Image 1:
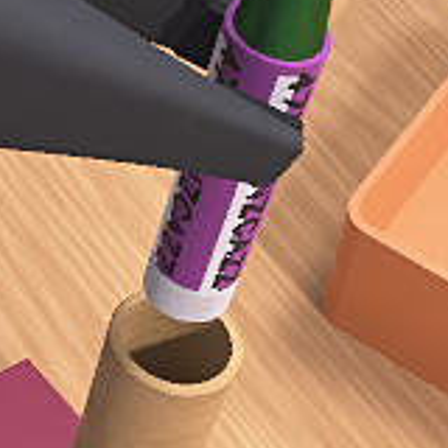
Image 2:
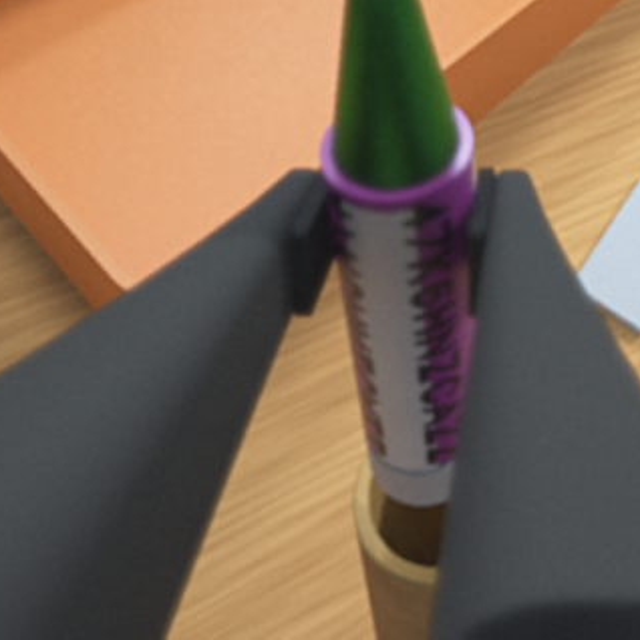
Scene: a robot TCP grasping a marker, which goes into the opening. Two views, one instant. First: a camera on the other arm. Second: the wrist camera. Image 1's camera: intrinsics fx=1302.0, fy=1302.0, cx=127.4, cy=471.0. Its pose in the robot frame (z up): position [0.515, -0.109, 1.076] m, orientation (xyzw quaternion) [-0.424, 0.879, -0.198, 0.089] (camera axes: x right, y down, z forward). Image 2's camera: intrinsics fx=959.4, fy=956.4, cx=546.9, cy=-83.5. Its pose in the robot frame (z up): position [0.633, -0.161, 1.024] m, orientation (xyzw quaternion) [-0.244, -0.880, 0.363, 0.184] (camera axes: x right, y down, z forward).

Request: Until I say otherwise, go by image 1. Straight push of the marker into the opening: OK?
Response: Yes. It's lined up and straight, so push it straight in.
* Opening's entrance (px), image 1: (177, 338)
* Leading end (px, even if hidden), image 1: (185, 291)
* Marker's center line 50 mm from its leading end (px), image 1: (268, 57)
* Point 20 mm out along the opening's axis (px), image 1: (204, 263)
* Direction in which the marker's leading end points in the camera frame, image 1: [-0.20, 0.55, 0.81]
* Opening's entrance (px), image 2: (442, 486)
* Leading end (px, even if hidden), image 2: (428, 448)
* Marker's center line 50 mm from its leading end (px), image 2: (400, 177)
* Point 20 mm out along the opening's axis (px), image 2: (435, 401)
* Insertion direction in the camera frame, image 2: [-0.01, 0.86, 0.52]
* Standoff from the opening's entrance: 11.3 mm
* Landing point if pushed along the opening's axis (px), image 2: (432, 494)
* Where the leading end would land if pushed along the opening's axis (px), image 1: (170, 332)
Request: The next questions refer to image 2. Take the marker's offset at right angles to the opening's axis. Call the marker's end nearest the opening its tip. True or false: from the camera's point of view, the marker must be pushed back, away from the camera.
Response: True
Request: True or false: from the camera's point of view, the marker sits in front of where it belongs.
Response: True
